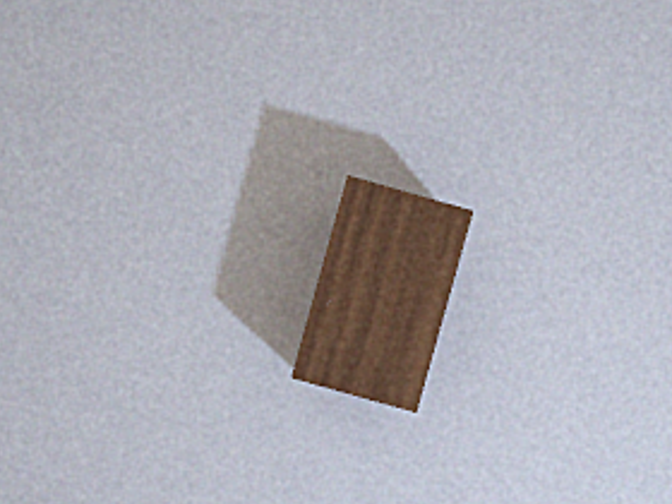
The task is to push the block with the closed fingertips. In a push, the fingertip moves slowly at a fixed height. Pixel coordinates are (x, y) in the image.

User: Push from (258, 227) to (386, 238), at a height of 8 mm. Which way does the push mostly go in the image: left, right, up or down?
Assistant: right

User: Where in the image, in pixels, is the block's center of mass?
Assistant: (380, 297)

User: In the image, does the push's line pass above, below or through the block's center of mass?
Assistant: Above it

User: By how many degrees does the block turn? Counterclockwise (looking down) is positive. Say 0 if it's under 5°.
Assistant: -31
